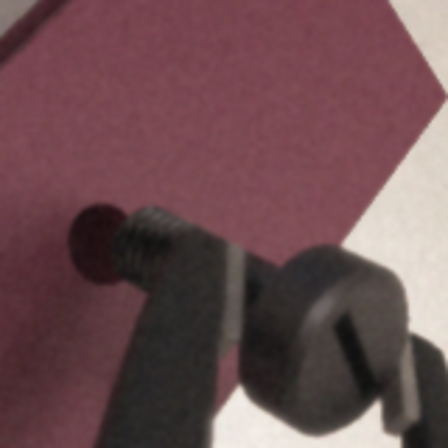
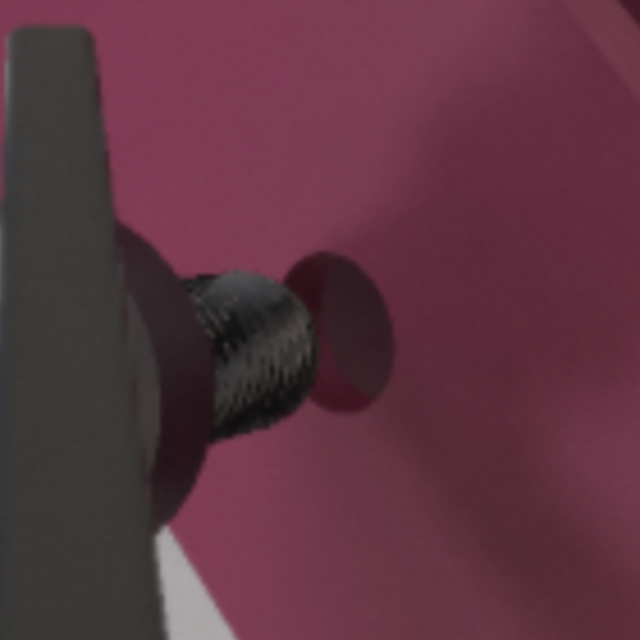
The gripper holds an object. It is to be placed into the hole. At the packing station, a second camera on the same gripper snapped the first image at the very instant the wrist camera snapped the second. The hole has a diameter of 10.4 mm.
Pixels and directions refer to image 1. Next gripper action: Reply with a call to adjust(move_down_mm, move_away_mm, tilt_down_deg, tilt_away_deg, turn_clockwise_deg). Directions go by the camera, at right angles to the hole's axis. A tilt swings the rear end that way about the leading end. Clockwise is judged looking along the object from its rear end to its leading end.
adjust(-0.6, -0.4, -25, -6, 0)
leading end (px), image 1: (142, 243)
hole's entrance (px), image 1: (105, 244)
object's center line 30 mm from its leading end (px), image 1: (326, 341)
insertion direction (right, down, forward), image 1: [-0.64, 0.01, 0.77]
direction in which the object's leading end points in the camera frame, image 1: [-0.71, -0.39, 0.58]
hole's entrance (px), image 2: (333, 333)
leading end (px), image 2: (246, 350)
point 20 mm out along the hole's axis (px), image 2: (88, 396)
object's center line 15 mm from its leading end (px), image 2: (141, 370)
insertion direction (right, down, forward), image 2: [0.79, -0.19, 0.58]
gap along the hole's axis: 8 mm
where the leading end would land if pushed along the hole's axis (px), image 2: (338, 327)
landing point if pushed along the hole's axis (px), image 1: (108, 248)

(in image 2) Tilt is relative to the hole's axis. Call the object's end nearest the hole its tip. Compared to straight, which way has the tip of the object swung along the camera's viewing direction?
Away from the camera

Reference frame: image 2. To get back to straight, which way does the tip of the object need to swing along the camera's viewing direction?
Toward the camera
